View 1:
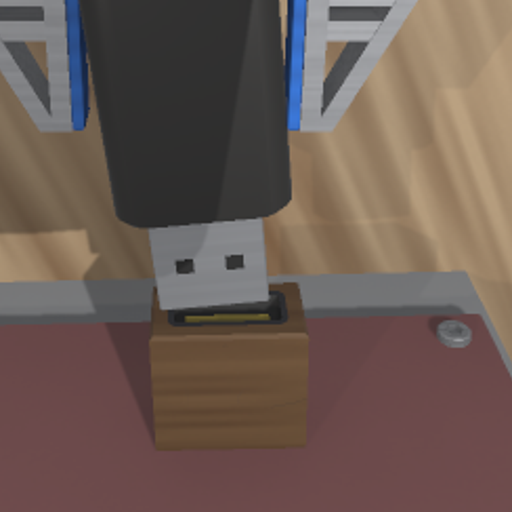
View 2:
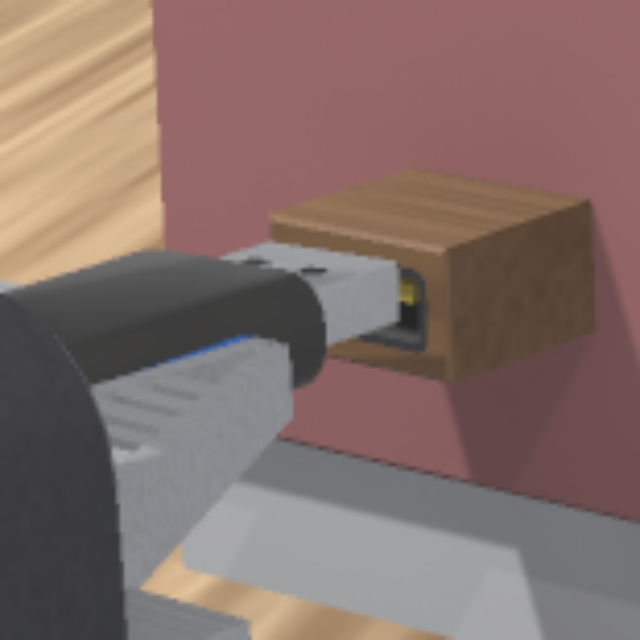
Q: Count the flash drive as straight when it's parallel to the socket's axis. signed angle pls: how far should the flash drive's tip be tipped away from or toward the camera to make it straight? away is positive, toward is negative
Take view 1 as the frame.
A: -2°

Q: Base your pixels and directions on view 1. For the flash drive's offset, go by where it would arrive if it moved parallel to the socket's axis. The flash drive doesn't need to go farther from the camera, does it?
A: Yes, it does.

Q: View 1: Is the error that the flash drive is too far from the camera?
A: No

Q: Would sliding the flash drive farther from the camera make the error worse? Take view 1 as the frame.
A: No

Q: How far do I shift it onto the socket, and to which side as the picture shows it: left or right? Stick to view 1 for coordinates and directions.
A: 1 mm to the right

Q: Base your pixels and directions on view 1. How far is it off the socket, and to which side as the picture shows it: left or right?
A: 1 mm to the left

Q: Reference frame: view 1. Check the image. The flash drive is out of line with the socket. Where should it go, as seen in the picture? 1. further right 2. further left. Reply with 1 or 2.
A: 1

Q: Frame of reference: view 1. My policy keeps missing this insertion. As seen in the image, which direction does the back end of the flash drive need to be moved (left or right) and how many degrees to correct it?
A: Right, 4 degrees
